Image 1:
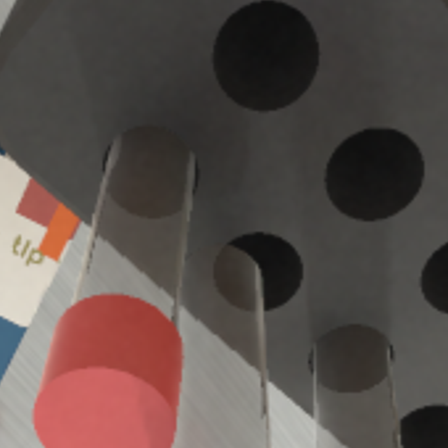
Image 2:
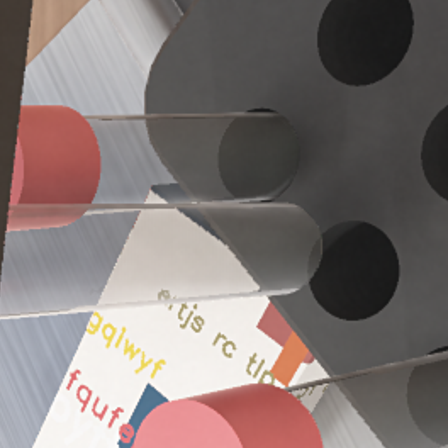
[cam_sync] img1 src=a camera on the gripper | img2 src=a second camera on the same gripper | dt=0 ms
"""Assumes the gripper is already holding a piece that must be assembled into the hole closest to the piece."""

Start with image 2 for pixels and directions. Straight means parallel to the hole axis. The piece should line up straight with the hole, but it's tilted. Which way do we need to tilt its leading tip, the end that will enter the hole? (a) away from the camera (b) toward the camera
b
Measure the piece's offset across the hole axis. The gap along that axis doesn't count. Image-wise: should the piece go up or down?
Down
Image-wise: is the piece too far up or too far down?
Too far up
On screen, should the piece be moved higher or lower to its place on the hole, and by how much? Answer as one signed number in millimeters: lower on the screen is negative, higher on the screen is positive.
-3.3 mm
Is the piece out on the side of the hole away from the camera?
Yes
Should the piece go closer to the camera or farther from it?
Closer
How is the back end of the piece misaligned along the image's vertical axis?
Tilted up
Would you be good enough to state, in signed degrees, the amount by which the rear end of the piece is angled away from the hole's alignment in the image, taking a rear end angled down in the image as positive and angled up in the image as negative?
-2°
